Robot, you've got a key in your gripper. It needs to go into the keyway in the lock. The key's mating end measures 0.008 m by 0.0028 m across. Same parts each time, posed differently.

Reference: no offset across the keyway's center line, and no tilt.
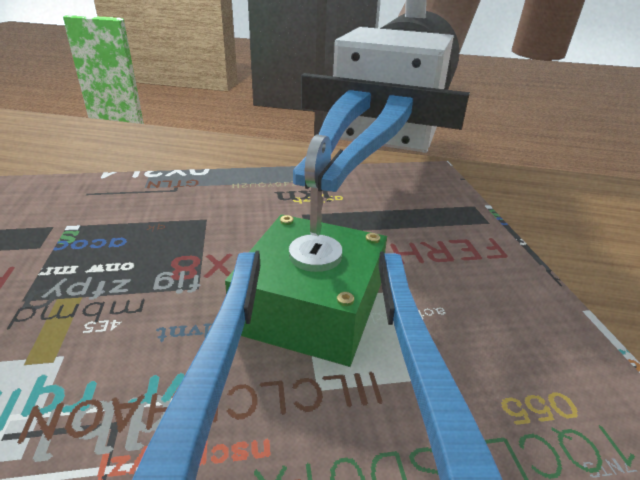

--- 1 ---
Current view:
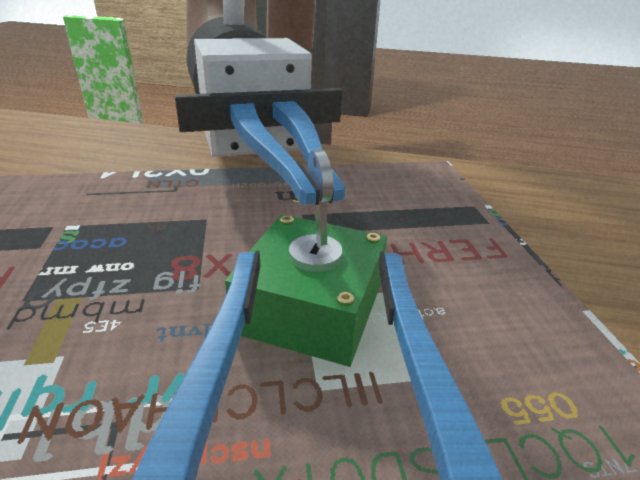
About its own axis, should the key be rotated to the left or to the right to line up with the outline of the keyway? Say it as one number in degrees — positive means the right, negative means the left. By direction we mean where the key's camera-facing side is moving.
-37
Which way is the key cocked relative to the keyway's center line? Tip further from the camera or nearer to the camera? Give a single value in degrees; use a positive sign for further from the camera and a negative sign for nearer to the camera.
1
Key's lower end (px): (321, 246)

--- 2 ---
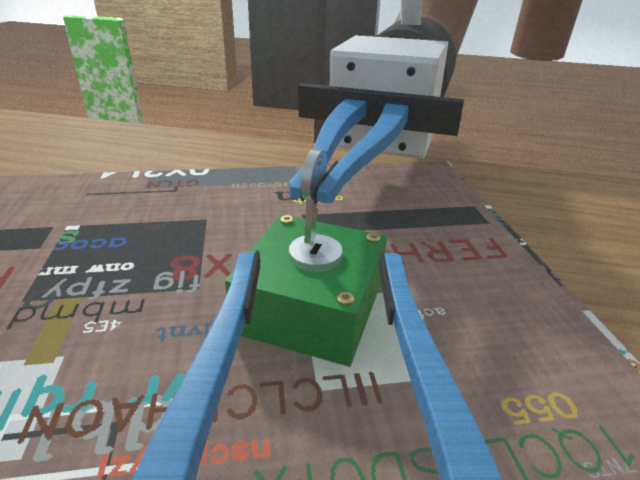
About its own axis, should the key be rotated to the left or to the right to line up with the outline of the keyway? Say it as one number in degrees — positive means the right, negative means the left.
0
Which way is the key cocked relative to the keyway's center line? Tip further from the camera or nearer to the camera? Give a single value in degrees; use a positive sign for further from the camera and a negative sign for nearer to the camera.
0
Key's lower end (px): (310, 244)

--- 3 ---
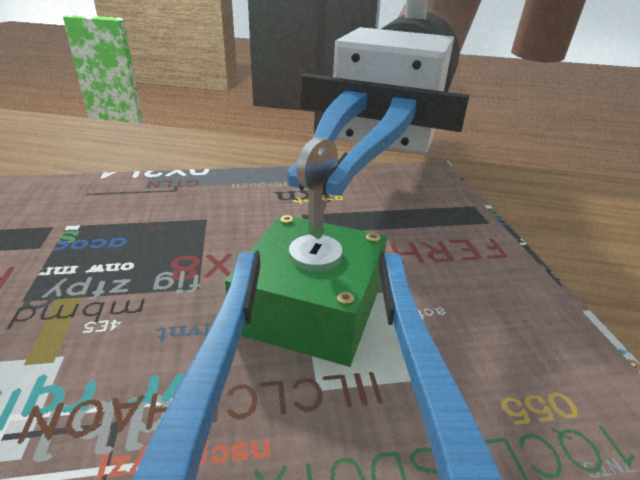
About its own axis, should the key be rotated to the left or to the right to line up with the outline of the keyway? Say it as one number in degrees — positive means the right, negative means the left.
21
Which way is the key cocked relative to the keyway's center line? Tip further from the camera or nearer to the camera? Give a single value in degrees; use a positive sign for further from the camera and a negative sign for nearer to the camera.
0
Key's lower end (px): (317, 237)

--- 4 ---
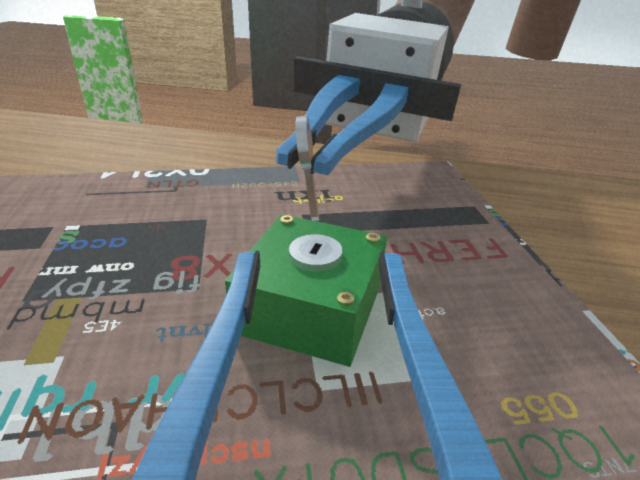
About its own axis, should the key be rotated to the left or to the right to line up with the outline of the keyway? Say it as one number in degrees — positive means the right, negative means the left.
-17
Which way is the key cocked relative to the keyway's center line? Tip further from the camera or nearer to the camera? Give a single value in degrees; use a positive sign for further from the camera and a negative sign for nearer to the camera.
-3
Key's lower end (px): (315, 219)

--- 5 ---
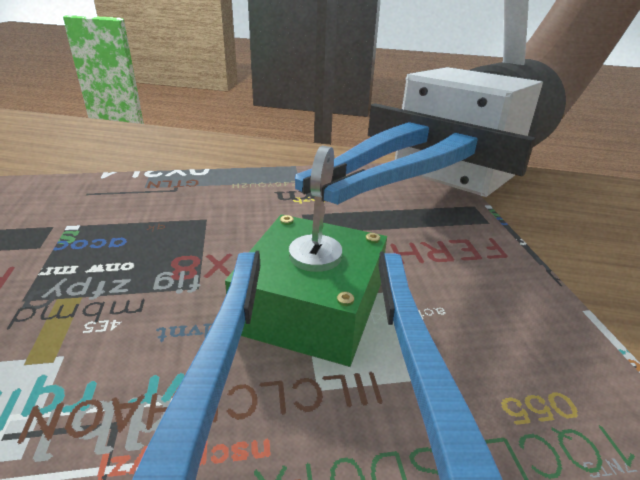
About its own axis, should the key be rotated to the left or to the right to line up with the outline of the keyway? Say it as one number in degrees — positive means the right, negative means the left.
-2
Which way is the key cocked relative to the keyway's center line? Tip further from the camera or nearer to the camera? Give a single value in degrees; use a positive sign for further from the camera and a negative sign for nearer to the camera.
-3
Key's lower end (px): (317, 242)

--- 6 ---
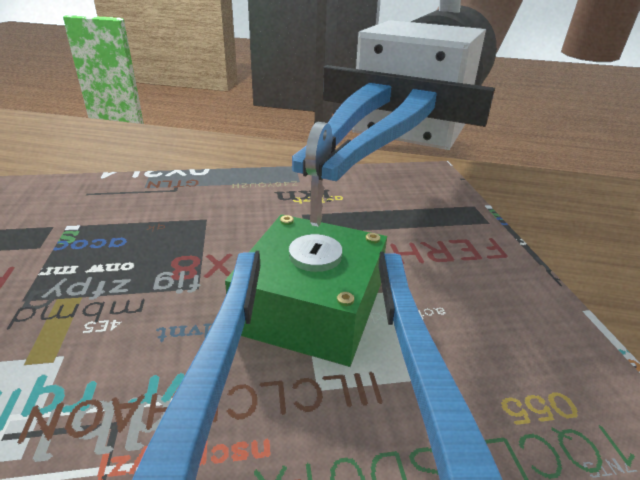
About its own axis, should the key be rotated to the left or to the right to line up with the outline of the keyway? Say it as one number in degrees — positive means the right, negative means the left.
0
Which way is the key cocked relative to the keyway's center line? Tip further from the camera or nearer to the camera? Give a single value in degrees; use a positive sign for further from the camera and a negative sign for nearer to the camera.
0
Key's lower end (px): (316, 224)

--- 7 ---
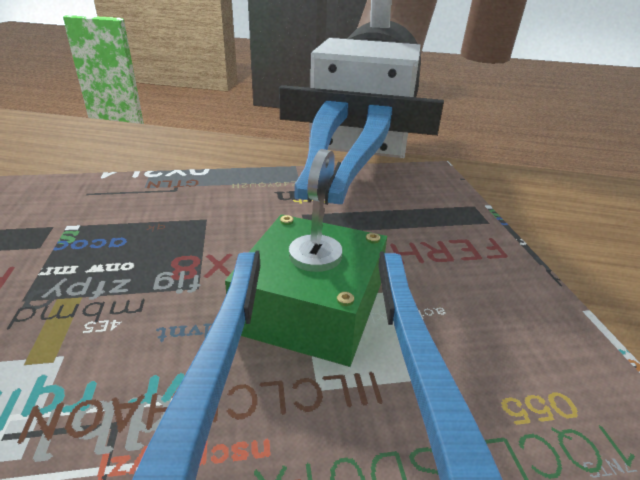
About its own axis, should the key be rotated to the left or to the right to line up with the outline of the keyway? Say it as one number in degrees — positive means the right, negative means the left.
1
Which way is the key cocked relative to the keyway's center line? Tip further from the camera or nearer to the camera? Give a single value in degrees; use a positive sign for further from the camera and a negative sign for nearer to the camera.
3
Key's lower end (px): (316, 242)
